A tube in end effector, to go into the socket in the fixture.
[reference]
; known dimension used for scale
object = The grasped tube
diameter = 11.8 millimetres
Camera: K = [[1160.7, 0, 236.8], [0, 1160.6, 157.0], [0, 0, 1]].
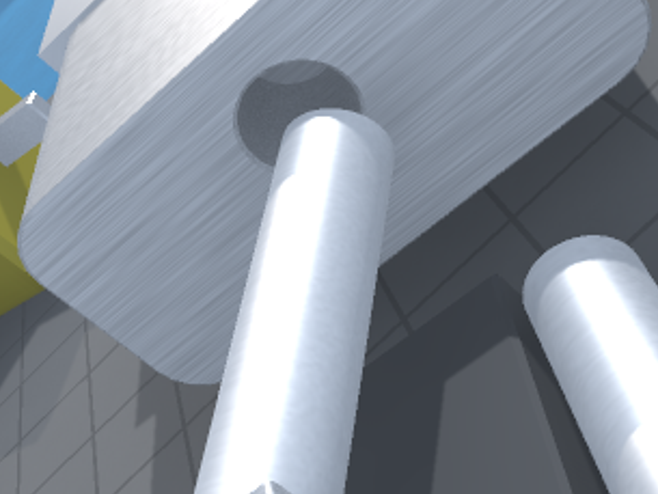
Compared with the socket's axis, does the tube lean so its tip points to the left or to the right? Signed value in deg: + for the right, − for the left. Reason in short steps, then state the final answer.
Tip at (337, 150)
30 mm back along its center line: (289, 394)
If it were straight, that would be at (371, 332)
The difference has a component of 92.8 px to the left
At about 11.94 px/mm, that's 92.8 / 11.94 = 7.8 mm
Its rear end leans asin(7.8 / 30) = 15° that way, so its tip points to the right
Answer: +15
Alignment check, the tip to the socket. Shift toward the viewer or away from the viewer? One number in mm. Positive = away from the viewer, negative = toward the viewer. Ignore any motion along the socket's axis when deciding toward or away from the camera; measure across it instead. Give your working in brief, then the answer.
Tip at (337, 150), socket at (299, 120)
Gap along the axis ≈ 5.3 mm
Pushed straight in, it lands at (333, 126)
Its miss has a component of 11.1 px away from the viewer
Scale that way ≈ 8.15 px/mm
Offset = 11.1 / 8.15 = 1.4 mm
Answer: -1.4
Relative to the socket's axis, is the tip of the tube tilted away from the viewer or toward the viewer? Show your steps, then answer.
Tip at (337, 150)
30 mm back along its center line: (289, 394)
If it were straight, that would be at (371, 332)
The difference has a component of 63.8 px away from the viewer
At about 9.23 px/mm, that's 63.8 / 9.23 = 6.9 mm
Its rear end leans asin(6.9 / 30) = 13° that way, so its tip points toward the viewer
Answer: Toward
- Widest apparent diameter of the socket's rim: 125 px
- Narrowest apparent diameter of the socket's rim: 109 px
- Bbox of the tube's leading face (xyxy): [282, 108, 394, 189]
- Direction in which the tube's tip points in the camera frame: [0.20, -0.71, 0.68]
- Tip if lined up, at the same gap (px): (303, 144)
